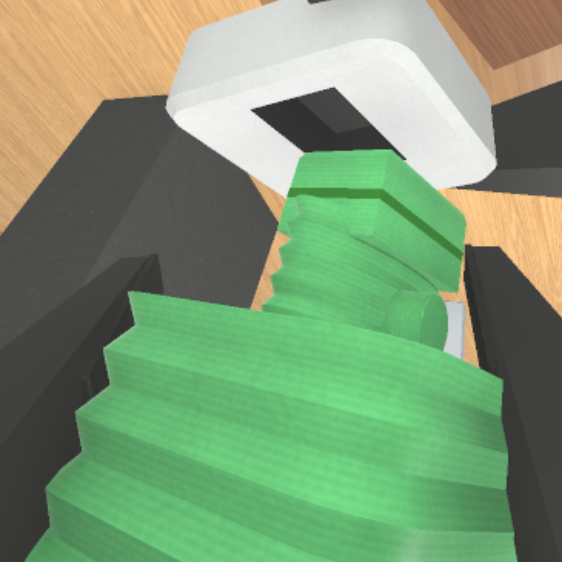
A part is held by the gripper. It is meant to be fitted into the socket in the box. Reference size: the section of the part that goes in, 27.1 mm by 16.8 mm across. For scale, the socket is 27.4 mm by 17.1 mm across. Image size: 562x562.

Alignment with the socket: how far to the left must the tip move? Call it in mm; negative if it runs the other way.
10.3
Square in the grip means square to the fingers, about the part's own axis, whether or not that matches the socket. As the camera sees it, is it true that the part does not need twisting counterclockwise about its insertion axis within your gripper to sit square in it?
Yes
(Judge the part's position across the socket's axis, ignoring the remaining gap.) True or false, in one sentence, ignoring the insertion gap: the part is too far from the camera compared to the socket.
False, it is not too far from the camera.
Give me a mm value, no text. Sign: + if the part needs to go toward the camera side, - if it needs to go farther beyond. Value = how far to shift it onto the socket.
-3.6
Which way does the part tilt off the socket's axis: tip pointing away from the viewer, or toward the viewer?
Toward
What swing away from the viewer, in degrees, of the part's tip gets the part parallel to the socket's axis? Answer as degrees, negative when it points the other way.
6
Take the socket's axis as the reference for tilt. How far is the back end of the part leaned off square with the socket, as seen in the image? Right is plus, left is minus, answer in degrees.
-10°
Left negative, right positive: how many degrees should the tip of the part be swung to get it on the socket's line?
-10°
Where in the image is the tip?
[388, 184]
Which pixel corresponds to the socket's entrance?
[332, 136]
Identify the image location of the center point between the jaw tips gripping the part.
[312, 267]
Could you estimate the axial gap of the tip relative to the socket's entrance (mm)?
10.3
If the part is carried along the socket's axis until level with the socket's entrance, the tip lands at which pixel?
[390, 129]
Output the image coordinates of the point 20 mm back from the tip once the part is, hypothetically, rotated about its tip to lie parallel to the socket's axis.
[383, 318]
